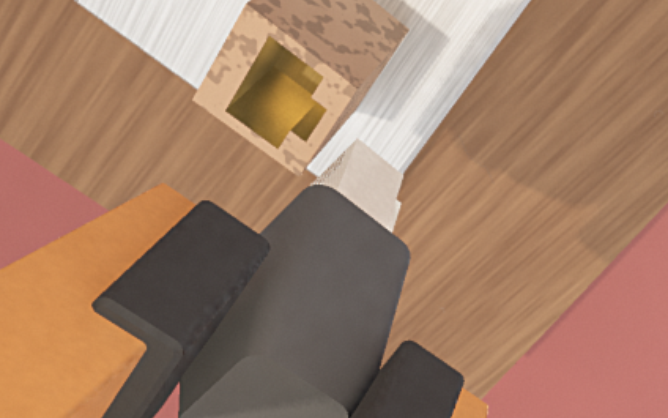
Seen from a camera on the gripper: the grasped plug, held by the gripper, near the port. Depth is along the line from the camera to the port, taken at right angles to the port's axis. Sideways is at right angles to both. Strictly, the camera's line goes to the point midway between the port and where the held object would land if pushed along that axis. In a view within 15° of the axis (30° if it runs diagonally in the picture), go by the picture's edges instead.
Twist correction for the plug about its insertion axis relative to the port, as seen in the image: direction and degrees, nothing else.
counterclockwise 8.3°

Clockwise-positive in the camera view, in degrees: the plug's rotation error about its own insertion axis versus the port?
8.3°

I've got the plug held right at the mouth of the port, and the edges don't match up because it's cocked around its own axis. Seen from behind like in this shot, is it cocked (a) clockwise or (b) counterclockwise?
a

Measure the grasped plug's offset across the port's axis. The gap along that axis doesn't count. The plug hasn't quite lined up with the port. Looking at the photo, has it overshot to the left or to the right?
It has overshot to the right.

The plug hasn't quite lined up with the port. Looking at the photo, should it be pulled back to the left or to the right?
It should be pulled back to the left.

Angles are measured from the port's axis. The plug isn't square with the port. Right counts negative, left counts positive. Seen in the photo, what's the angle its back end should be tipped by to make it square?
8.8°
